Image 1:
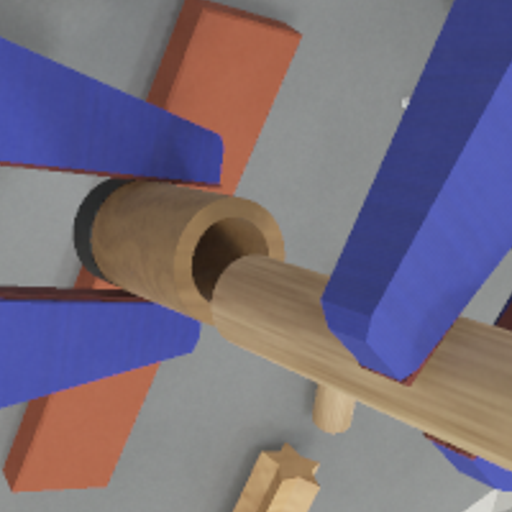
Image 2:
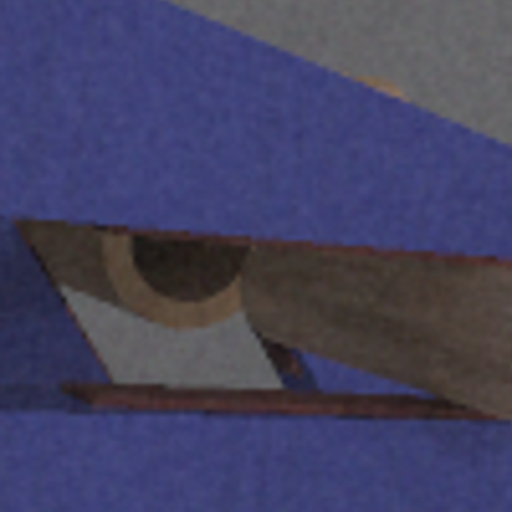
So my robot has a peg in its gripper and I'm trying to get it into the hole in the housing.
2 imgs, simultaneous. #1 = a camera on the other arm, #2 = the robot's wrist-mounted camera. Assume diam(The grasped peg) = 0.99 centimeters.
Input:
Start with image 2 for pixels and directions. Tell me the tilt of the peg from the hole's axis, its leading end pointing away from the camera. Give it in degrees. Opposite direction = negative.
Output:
-0.2
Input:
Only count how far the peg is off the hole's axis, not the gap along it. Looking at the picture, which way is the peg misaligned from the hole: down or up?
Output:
Down
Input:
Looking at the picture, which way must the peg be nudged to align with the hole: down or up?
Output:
Up
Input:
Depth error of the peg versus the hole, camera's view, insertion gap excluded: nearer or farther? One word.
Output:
farther
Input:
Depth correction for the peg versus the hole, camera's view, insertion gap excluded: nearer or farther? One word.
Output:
nearer
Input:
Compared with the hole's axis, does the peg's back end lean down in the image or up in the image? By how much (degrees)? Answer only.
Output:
1.1° up
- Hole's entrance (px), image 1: (231, 262)
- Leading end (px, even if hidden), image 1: (245, 298)
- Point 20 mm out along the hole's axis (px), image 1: (335, 294)
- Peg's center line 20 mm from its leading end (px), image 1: (365, 343)
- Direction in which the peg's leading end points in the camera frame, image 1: [-0.54, -0.11, 0.84]
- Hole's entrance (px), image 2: (192, 238)
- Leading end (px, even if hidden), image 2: (289, 282)
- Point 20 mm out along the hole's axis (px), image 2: (294, 269)
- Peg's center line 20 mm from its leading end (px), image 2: (408, 314)
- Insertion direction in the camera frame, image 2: [-0.56, -0.13, 0.82]
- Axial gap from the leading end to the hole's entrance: 10.2 mm
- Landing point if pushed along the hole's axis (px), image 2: (238, 265)
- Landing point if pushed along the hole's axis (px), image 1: (197, 281)
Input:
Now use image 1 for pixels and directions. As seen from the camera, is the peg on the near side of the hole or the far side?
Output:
near
